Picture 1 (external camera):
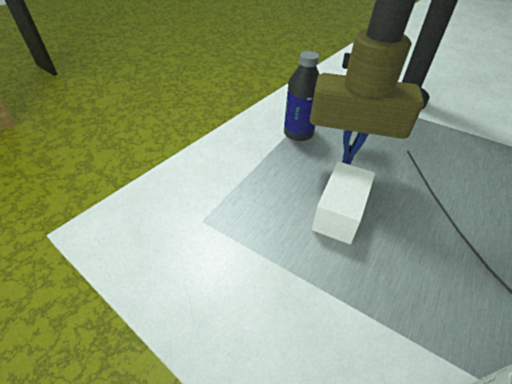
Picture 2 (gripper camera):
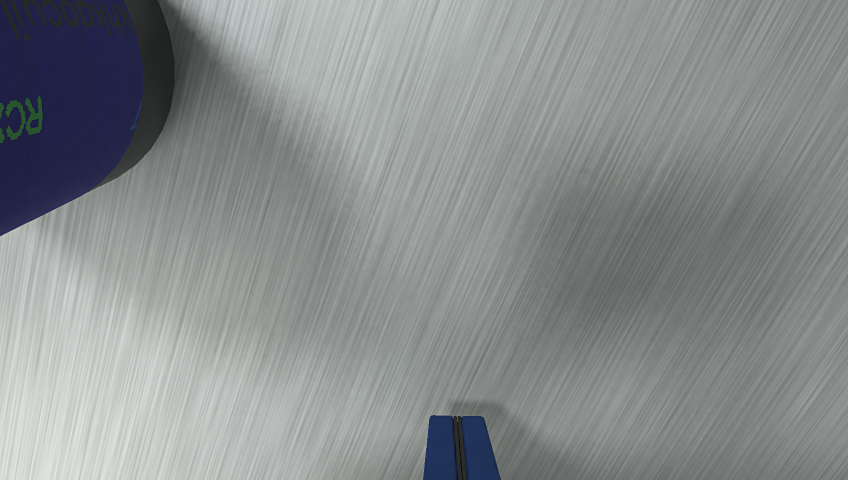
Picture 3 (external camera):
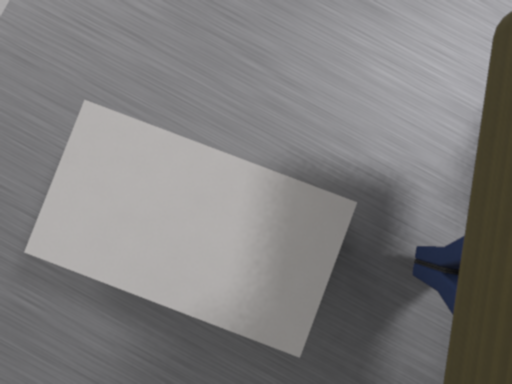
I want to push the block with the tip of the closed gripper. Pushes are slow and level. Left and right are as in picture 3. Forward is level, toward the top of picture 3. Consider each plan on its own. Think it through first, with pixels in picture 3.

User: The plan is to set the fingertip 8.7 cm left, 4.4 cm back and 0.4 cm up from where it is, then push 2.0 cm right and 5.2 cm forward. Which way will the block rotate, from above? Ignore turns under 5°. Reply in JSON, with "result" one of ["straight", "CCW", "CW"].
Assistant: Center of mass: (200, 224)
Path: (229, 374) to (277, 246)
Looking along the push, its line passes 3.2 cm right of the center of mass.
Pushing on the right turns it counterclockwise.
Answer: {"result": "CCW"}

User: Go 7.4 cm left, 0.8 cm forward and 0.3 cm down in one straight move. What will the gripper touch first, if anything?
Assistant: Path of the gripper's tip: (438, 264) to (261, 243)
Height above the table: 1.4 cm to 1.1 cm
After 3.7 cm, a finger hits the block at (346, 228).
Answer: The block

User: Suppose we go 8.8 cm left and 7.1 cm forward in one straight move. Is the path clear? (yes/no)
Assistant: Path of the gripper's tip: (438, 264) to (227, 95)
Height above the table: 1.4 cm to 1.4 cm
After 4.0 cm, a finger hits the block at (353, 202).
Answer: no

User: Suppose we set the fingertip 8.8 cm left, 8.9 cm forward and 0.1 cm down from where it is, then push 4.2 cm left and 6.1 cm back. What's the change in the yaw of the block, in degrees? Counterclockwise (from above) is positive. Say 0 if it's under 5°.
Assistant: Center of mass: (200, 224)
Path: (228, 55) to (129, 196)
Looking along the push, its line passes 3.2 cm right of the center of mass.
Pushing on the right turns it counterclockwise.
Answer: 37

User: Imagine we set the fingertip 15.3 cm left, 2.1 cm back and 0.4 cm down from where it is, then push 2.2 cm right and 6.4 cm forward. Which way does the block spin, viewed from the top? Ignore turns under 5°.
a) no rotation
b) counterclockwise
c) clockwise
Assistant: Center of mass: (200, 224)
Path: (75, 312) to (128, 163)
Looking along the push, its line passes 3.9 cm left of the center of mass.
Pushing on the left turns it clockwise.
Answer: c

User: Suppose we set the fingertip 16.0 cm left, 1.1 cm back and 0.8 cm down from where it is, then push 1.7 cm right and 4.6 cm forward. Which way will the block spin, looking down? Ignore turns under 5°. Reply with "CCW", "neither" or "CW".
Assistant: Center of mass: (200, 224)
Path: (62, 288) to (103, 183)
Looking along the push, its line passes 4.8 cm left of the center of mass.
Pushing on the left turns it clockwise.
Answer: CW
